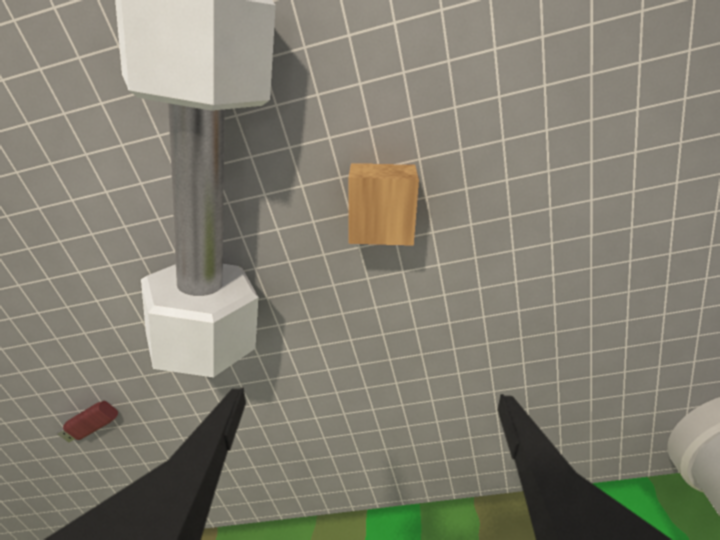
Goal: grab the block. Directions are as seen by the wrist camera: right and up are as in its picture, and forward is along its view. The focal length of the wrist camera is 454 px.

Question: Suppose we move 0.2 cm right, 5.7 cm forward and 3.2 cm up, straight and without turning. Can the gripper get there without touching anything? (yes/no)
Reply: yes

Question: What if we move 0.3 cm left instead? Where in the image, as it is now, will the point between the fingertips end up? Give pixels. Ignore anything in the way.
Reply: [359, 398]

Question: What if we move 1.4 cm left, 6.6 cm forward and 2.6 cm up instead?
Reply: [335, 295]

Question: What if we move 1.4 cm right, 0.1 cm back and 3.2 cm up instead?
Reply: [421, 287]

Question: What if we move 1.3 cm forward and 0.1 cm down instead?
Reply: [369, 391]
